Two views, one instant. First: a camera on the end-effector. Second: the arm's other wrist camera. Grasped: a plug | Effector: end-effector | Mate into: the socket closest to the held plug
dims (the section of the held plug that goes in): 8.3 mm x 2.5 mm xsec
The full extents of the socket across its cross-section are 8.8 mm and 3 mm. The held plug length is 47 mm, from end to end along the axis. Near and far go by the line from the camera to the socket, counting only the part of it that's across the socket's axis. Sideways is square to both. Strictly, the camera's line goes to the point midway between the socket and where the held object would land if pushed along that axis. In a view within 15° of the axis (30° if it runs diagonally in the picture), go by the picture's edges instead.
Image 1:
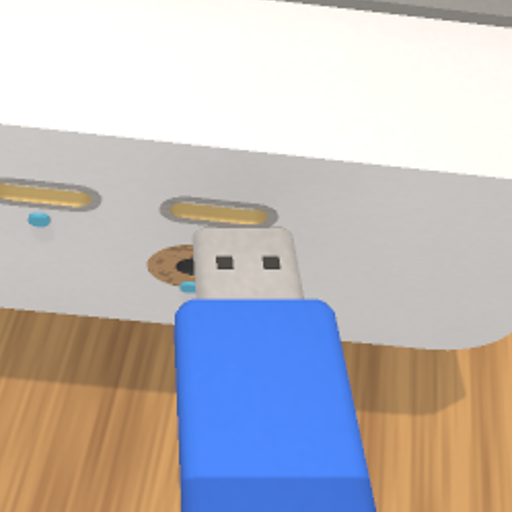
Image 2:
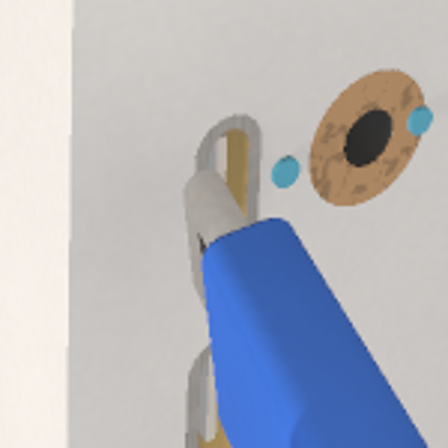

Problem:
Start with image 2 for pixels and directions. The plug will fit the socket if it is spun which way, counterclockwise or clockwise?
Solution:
clockwise

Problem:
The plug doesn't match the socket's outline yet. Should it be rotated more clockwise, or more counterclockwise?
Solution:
It should be rotated more clockwise.

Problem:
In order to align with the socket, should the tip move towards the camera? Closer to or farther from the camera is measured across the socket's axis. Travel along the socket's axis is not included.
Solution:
no

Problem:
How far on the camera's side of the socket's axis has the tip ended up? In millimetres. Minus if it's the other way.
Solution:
3

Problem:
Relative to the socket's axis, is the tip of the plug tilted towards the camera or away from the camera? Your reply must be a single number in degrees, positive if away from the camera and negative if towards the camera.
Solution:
6

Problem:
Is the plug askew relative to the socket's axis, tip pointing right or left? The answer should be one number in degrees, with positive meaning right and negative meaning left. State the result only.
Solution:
7

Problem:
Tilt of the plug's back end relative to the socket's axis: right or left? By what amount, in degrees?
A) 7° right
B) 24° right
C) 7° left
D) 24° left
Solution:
C
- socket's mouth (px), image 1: (218, 213)
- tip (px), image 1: (242, 234)
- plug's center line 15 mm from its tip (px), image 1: (266, 432)
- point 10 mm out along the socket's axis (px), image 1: (222, 333)
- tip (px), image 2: (206, 229)
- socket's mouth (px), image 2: (227, 192)
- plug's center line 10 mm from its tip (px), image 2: (274, 359)
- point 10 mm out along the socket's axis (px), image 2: (317, 302)
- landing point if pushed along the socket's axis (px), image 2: (179, 193)
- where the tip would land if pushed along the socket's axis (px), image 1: (240, 195)

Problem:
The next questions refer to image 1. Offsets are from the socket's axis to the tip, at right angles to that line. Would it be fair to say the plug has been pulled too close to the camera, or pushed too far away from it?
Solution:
pulled
